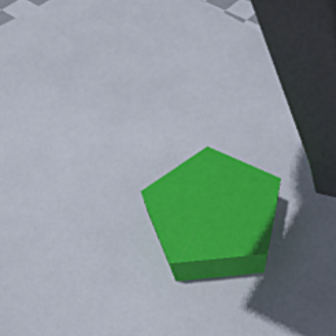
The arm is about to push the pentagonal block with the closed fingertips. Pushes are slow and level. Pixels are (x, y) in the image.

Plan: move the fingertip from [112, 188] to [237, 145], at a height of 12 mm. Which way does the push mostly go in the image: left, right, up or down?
right

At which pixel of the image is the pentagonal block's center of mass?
[214, 214]

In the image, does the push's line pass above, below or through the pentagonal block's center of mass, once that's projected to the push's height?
Above it

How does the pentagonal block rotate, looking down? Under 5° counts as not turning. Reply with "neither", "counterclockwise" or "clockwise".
clockwise
